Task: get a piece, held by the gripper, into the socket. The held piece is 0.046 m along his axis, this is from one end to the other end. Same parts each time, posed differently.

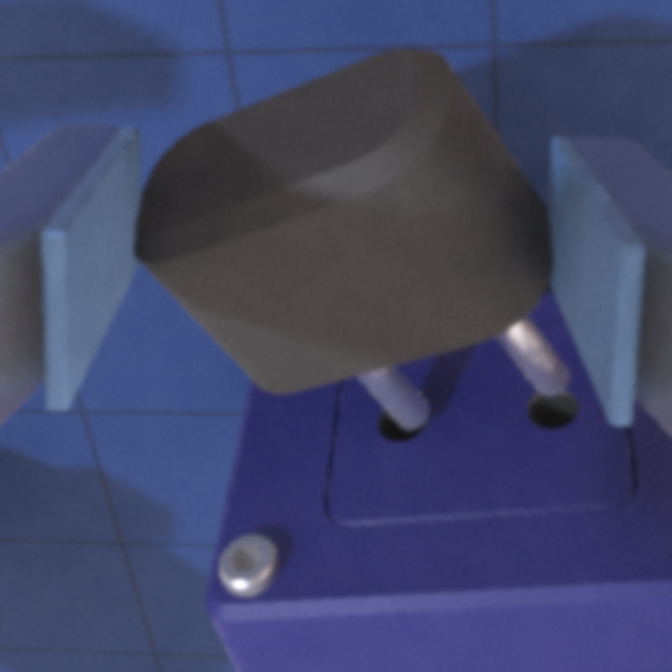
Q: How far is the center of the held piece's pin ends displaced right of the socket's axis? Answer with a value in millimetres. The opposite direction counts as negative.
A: +1.3

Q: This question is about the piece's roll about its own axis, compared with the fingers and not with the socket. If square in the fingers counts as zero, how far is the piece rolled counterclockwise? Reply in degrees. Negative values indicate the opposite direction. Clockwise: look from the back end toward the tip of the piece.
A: -9
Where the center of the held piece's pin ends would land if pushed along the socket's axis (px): (489, 423)
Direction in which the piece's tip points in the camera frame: [0.53, 0.72, 0.46]

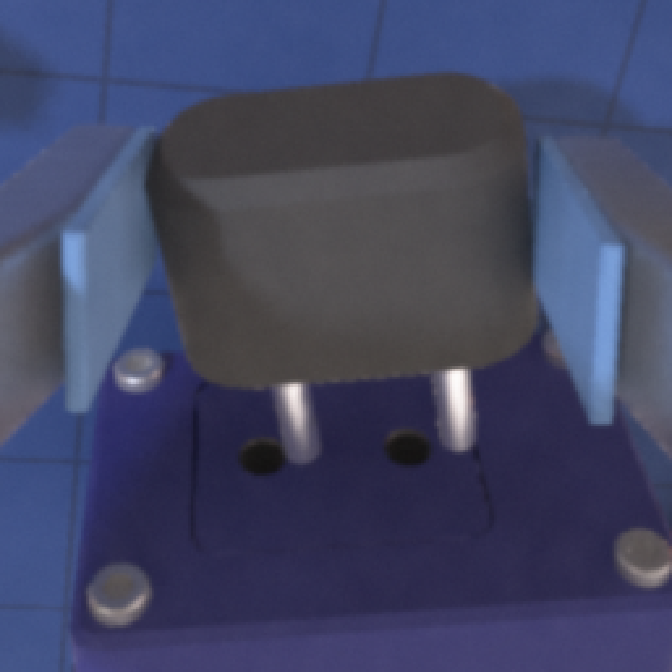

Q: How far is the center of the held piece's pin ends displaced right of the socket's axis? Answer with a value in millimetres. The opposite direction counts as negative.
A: +5.6

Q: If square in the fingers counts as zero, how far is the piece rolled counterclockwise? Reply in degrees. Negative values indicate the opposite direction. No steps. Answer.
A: 0
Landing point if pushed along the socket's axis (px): (378, 492)
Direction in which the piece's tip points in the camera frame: [0.13, 0.88, 0.46]

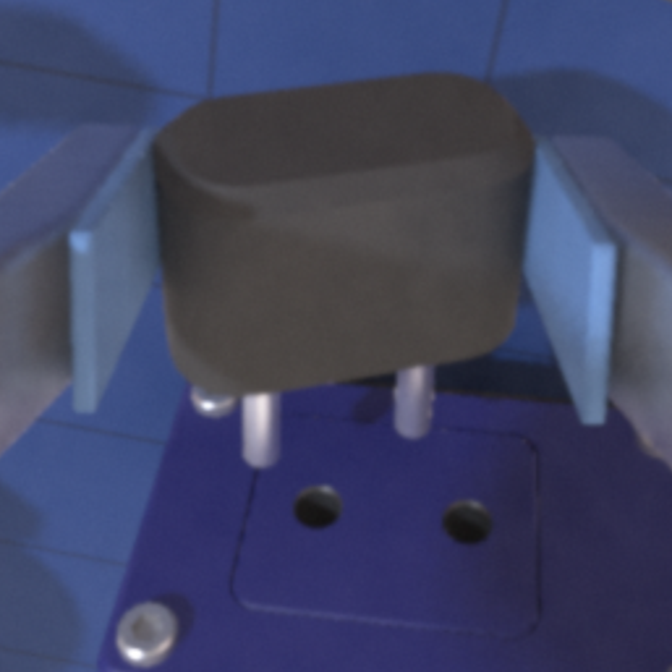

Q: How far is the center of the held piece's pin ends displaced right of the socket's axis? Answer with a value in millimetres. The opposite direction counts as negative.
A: -6.6

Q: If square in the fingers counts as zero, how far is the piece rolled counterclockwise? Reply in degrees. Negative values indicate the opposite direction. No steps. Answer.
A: +15
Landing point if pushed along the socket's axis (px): (340, 501)
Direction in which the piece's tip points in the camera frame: [-0.02, 0.87, 0.49]

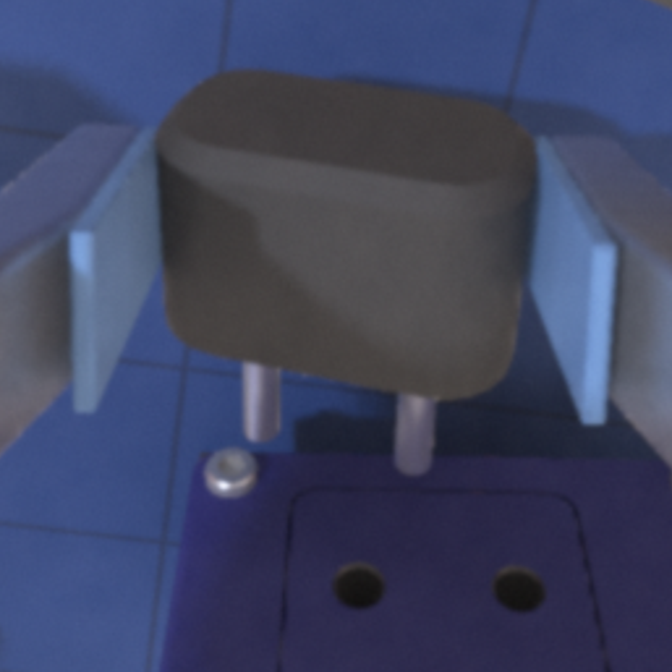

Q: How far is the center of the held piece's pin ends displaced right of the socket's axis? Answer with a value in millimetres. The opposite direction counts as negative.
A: -13.1

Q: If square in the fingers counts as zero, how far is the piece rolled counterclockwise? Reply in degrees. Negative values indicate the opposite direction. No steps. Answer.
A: -13
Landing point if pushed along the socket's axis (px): (335, 515)
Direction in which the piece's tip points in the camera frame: [-0.03, 0.88, 0.47]

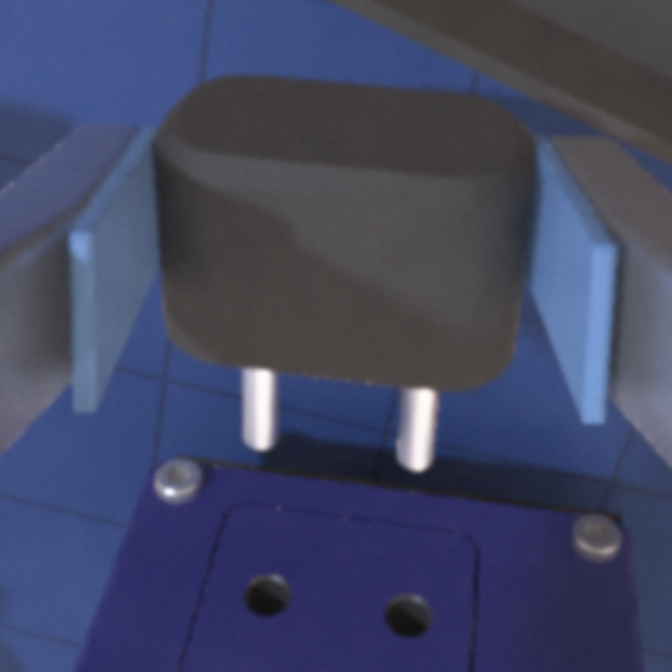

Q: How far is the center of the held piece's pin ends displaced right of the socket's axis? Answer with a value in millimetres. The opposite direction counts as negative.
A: -0.6

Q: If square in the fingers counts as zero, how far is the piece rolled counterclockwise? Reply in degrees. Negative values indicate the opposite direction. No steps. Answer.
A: -8
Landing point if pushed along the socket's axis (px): (333, 604)
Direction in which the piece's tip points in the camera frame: [-0.02, 0.89, 0.46]

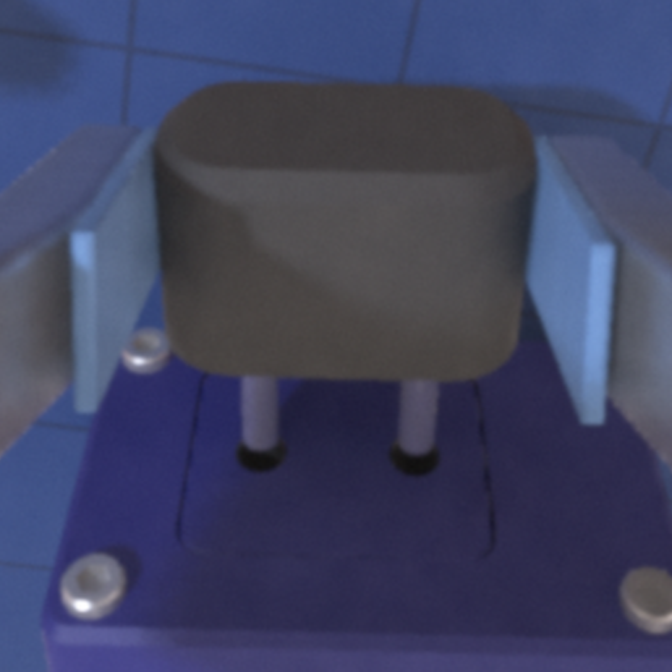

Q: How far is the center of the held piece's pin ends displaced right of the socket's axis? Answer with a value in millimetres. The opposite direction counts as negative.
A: 0.0

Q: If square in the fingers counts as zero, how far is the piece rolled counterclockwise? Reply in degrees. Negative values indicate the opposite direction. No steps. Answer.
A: 0
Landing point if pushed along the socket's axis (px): (338, 453)
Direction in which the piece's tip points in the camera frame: [-0.02, 0.87, 0.49]

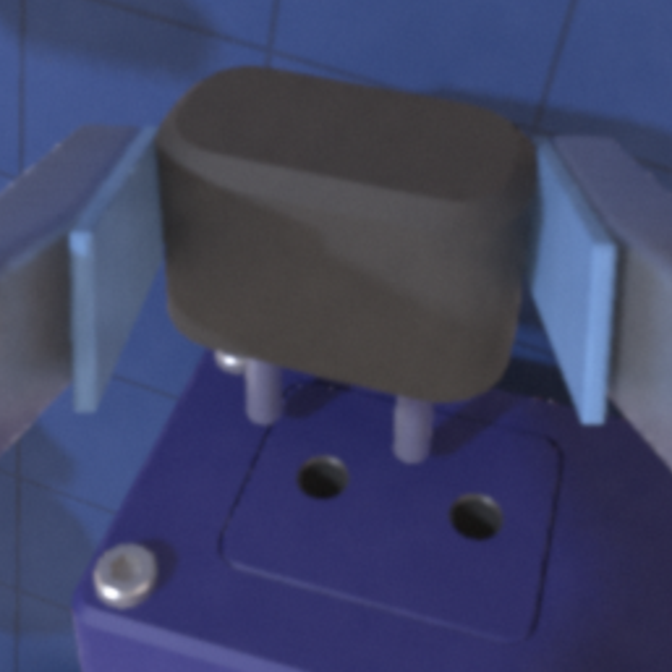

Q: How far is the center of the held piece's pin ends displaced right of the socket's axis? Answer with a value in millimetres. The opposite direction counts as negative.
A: -7.8

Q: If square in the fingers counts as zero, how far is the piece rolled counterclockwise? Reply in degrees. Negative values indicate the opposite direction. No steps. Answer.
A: -16
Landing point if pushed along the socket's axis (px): (336, 448)
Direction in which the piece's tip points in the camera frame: [-0.02, 0.85, 0.53]

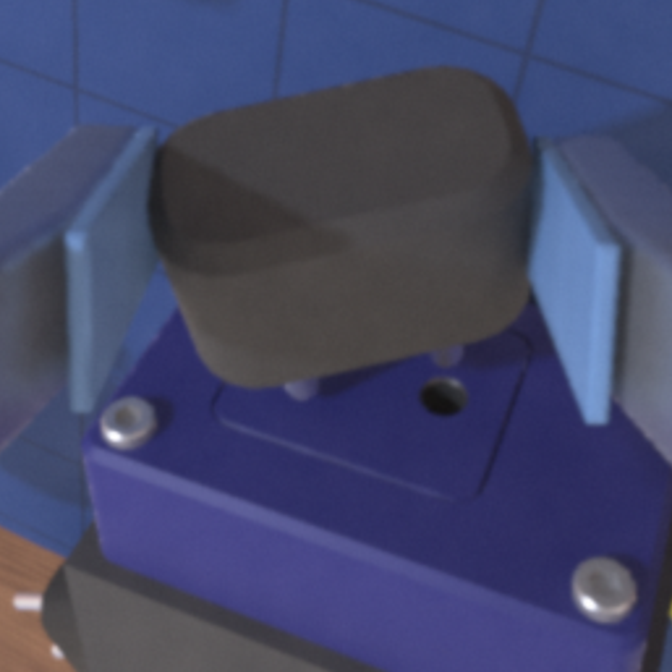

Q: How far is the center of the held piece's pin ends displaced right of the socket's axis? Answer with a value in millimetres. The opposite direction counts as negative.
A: -0.1

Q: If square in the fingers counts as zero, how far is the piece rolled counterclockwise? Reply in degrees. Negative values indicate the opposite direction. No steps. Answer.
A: +12
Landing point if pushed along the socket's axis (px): (374, 389)
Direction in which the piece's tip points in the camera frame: [0.11, 0.68, 0.73]
